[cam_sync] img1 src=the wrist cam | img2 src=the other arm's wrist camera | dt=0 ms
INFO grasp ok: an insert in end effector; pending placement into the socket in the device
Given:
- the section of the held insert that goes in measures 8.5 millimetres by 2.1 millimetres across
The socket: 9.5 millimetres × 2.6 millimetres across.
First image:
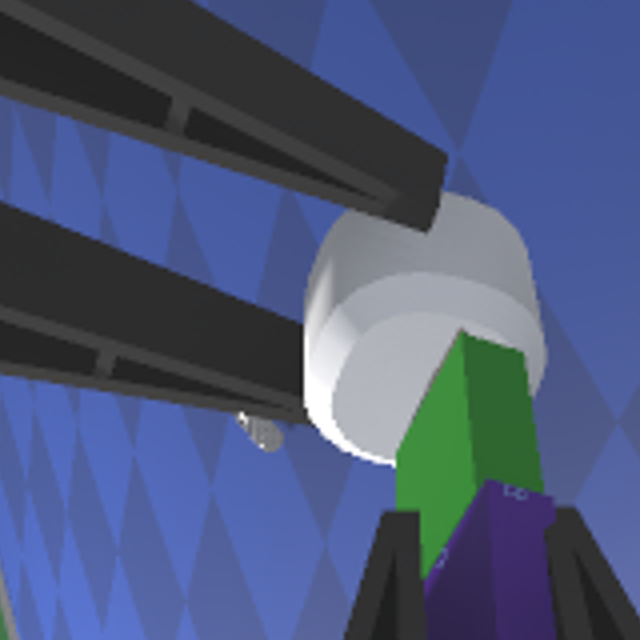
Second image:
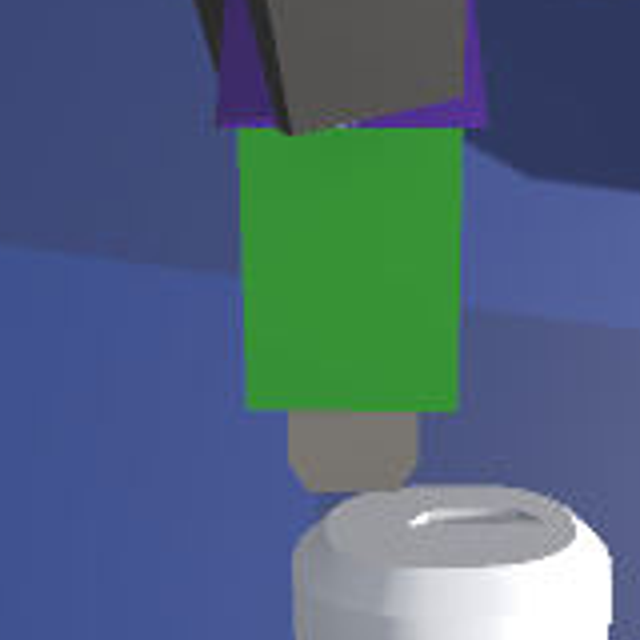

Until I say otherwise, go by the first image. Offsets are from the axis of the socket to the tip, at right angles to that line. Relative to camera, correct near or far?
Far
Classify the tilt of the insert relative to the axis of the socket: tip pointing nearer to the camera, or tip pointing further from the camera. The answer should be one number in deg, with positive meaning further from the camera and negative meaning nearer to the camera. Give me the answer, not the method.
-1
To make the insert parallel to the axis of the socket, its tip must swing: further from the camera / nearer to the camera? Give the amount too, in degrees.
1° further
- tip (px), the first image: (453, 355)
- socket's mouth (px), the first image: (431, 411)
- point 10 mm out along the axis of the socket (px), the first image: (438, 488)
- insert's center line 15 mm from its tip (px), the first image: (464, 480)
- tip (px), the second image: (353, 488)
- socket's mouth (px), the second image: (474, 516)
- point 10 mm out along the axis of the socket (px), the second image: (474, 375)
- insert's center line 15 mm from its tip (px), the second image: (352, 266)
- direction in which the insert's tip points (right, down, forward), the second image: [0.01, 0.93, 0.36]
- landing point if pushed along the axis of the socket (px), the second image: (354, 526)
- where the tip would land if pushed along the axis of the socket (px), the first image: (451, 336)
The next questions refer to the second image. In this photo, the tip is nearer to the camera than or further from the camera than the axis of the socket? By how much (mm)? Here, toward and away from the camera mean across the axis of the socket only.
1.5 mm nearer
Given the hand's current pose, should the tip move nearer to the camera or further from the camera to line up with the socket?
further
